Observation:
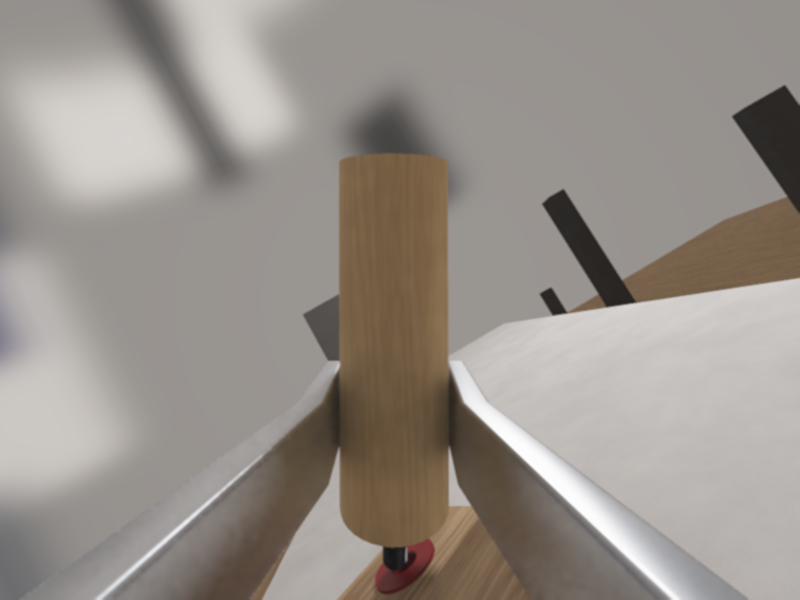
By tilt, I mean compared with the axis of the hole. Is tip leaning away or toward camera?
away
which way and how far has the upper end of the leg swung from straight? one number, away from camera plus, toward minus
-26.6°
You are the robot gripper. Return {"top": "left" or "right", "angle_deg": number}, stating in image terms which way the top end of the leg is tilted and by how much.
{"top": "right", "angle_deg": 22.2}
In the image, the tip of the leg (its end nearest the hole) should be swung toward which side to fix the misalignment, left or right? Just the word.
right
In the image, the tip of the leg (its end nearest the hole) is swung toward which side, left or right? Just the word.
left
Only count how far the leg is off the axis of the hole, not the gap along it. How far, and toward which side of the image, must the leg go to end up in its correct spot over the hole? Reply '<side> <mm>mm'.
right 2mm
